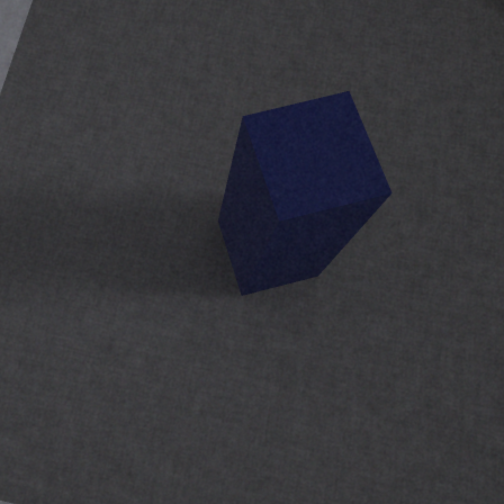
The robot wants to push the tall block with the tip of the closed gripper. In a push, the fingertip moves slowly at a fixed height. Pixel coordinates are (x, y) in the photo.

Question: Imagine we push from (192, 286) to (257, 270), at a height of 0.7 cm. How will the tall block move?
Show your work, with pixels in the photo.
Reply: In the photo, it goes mostly right.
The center of mass is at (286, 209). Projected to the push's height, it's at (270, 241).
The push's line passes below the center of mass.
Pushing right, below the center of mass, turns it counterclockwise.
Answer: It slides, and turns counterclockwise by about 20° (seen from above).
